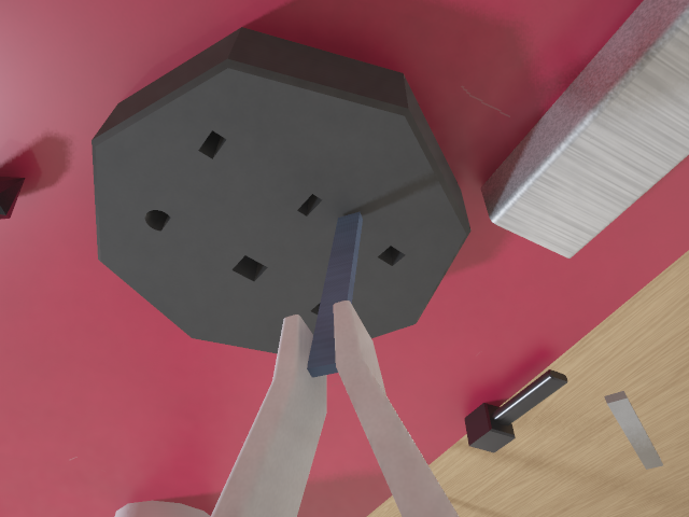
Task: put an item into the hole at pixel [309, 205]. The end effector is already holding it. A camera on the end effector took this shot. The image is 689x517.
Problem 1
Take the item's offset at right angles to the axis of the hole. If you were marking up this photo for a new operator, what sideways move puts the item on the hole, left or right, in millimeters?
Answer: Left, 13.0 mm

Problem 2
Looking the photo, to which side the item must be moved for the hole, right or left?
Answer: Left

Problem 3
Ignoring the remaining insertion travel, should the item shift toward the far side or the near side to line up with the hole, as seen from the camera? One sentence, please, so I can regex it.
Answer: It should shift toward the near side.

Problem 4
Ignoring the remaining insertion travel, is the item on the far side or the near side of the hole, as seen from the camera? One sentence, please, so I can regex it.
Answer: It is on the far side.

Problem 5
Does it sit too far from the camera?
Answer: Yes.

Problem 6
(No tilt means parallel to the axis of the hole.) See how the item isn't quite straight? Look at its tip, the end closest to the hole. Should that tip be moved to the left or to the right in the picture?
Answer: Left

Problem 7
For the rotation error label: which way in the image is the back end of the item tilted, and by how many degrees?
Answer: Left, 5°

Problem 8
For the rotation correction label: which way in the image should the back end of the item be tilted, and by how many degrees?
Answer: Right, 5°

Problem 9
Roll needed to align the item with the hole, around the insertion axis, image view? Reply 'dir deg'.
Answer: ccw 31

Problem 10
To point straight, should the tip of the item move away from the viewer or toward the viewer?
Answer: toward
